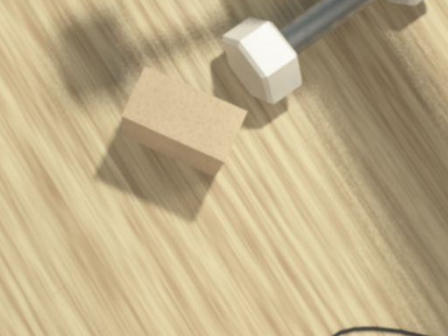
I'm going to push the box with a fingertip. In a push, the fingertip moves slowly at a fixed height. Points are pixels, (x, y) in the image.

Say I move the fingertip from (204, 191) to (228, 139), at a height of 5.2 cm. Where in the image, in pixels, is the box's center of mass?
(181, 123)

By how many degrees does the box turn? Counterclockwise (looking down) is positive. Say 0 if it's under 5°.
32
